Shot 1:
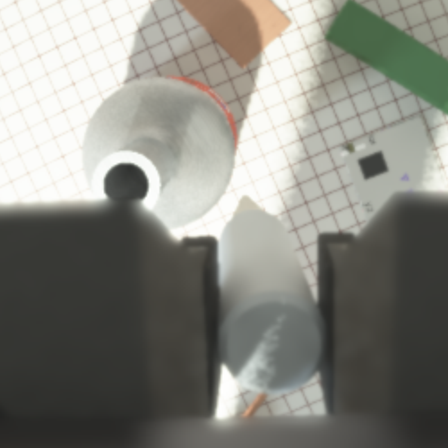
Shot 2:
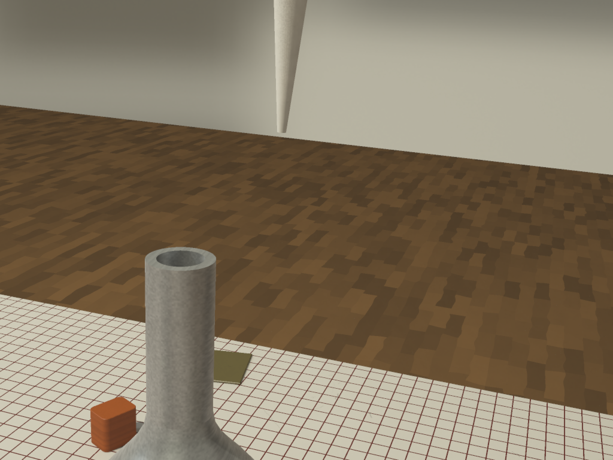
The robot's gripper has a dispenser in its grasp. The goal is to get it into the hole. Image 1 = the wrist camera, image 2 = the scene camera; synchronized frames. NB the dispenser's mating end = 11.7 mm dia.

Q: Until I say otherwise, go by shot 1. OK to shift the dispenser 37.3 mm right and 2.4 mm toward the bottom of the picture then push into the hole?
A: Not yet. That move goes the wrong way. Shift the dispenser 37.3 mm left and 2.4 mm toward the bottom of the picture. Then slide it straight in.

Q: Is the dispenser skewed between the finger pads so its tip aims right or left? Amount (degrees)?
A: 3 degrees left
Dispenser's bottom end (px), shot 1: (245, 198)
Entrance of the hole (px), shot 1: (125, 185)
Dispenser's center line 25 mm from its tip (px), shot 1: (248, 216)
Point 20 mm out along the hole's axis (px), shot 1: (115, 195)
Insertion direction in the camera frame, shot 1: [-0.04, -0.26, 0.96]
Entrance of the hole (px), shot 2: (180, 258)
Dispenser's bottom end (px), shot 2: (281, 132)
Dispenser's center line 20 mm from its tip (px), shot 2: (286, 54)
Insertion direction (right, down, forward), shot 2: [-0.05, 0.95, 0.30]
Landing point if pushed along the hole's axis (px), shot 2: (274, 291)
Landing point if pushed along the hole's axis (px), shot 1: (244, 175)

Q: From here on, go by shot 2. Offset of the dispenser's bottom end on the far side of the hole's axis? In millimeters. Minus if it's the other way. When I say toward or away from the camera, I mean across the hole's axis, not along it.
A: -25.4
